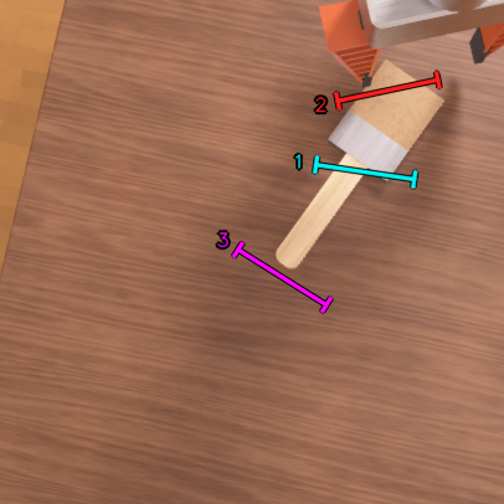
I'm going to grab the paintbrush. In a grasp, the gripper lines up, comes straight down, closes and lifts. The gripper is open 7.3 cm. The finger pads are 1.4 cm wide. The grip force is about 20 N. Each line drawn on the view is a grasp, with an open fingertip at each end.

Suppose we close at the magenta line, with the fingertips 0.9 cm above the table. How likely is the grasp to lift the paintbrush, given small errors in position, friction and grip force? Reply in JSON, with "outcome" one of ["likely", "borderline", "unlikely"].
{"outcome": "unlikely"}
